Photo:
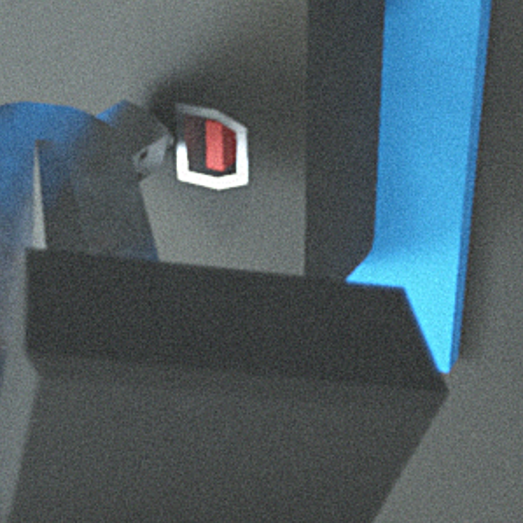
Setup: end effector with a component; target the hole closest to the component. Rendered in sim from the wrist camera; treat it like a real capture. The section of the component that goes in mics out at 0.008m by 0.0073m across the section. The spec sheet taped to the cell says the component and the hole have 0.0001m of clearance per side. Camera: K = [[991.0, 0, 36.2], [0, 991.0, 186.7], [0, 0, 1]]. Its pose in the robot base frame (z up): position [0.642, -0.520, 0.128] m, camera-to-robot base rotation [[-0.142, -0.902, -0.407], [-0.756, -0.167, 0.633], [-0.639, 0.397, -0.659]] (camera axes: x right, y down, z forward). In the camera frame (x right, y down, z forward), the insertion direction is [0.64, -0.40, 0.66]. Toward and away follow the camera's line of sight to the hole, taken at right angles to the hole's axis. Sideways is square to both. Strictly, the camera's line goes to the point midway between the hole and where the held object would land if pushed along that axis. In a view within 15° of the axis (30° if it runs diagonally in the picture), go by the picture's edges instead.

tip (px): (142, 136)
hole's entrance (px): (211, 148)
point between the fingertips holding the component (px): (36, 169)
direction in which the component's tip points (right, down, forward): [0.63, -0.40, 0.66]
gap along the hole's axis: 2 mm
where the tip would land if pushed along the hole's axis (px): (153, 129)
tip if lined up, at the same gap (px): (200, 155)
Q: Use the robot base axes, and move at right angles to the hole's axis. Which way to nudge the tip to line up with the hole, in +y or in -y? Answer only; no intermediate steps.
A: -y
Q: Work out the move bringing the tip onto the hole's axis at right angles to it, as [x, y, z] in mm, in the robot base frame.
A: [-1.3, -8.5, 0.0]
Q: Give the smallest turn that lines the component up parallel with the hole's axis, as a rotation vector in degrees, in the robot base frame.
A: [0, 0, 0]
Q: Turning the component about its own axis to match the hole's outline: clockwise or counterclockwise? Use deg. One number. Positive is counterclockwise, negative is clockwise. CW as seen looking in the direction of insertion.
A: 18.4
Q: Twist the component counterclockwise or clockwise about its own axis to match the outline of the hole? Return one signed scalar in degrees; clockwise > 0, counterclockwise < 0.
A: -18.4
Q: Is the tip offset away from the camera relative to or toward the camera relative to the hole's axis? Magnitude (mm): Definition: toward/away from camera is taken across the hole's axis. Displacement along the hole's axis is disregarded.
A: away, 6 mm
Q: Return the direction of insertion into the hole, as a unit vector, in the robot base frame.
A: [0.00, 0.00, -1.00]
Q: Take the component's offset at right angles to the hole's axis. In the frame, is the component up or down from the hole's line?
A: It's up from the line in the frame.
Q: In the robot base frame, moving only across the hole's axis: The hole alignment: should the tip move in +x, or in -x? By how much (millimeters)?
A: -x, 1 mm
